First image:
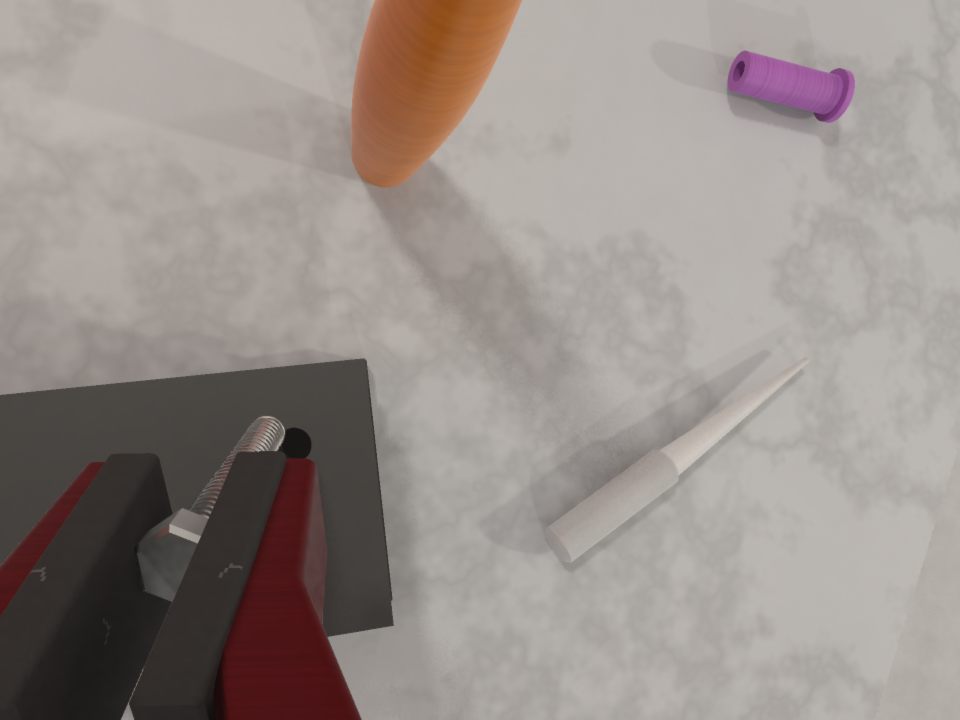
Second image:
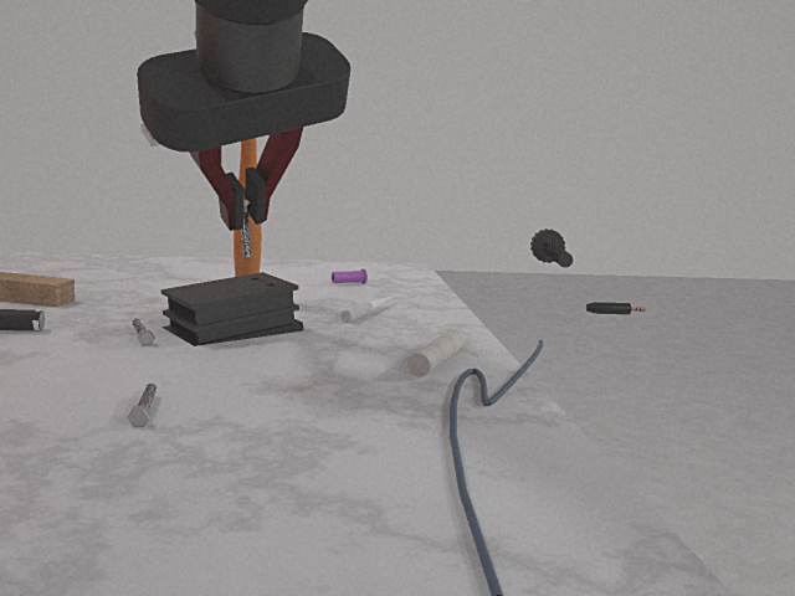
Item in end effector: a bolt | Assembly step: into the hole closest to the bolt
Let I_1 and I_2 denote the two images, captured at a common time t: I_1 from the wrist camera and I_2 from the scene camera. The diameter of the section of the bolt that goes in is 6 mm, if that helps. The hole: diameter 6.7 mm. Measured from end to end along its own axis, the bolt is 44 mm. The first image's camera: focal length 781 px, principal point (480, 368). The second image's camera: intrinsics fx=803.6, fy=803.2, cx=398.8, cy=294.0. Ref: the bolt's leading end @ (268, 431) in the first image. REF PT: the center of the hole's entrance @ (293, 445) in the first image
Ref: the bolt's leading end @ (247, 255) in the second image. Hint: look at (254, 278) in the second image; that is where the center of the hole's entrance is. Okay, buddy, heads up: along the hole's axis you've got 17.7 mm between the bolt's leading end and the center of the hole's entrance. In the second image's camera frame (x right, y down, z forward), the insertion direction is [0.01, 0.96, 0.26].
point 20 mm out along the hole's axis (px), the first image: (287, 449)
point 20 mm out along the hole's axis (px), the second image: (253, 252)
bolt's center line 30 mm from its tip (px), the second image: (244, 220)
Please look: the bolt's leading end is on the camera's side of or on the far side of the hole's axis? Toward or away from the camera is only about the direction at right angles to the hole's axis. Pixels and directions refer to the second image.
far side
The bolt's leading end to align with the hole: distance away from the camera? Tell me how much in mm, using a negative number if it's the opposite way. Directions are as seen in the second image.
-1.5
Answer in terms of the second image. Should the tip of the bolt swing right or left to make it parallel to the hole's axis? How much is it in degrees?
left, 1 deg
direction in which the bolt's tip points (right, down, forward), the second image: [-0.04, 0.80, 0.60]
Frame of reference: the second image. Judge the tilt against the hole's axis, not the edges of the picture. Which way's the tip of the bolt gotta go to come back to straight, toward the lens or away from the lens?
Toward
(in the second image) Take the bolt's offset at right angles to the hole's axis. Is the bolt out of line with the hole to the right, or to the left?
left
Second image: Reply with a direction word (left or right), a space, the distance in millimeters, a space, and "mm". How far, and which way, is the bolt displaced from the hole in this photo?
left 4.2 mm
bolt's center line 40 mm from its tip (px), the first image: (188, 551)
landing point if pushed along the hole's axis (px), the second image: (248, 278)
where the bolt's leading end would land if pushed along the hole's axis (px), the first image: (275, 430)
